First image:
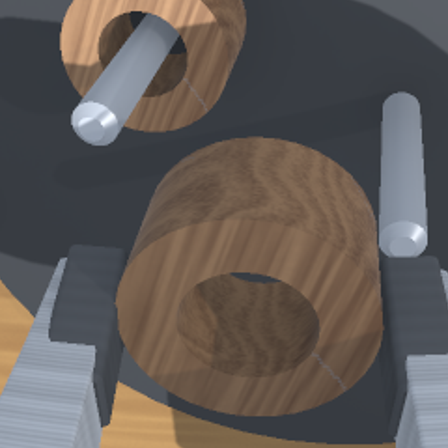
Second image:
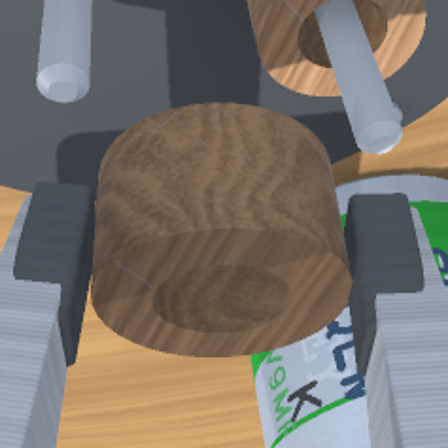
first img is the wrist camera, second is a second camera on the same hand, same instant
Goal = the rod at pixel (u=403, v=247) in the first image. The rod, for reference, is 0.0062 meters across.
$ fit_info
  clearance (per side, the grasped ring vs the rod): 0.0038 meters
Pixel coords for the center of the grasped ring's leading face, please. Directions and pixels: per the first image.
(261, 235)
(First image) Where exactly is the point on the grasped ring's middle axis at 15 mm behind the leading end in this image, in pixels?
(248, 321)
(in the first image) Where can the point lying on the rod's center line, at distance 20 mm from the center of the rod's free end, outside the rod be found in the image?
(402, 359)
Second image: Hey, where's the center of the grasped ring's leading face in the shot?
(215, 179)
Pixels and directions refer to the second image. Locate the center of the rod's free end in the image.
(62, 91)
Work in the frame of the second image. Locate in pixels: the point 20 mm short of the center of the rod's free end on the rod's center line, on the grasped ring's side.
(55, 231)
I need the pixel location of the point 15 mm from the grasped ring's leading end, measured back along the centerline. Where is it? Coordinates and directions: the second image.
(221, 292)
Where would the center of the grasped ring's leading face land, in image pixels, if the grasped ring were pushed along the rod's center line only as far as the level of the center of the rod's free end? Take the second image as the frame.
(207, 125)
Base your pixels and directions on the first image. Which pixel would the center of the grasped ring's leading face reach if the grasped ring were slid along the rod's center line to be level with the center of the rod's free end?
(271, 194)
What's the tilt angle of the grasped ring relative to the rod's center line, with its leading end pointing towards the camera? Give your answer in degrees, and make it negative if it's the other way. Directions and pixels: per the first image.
-2
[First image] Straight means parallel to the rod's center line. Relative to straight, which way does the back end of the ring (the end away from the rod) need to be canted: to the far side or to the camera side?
Far side
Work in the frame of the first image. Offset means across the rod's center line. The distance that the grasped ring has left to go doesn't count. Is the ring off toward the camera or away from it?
toward
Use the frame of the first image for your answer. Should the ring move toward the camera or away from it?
away
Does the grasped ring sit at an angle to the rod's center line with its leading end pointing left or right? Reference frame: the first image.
Left
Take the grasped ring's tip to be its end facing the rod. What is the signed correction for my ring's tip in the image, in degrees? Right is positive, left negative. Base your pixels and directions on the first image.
3°
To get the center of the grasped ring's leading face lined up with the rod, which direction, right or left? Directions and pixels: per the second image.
Left
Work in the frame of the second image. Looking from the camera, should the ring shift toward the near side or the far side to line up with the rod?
Near side
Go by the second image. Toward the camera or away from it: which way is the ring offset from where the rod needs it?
Away
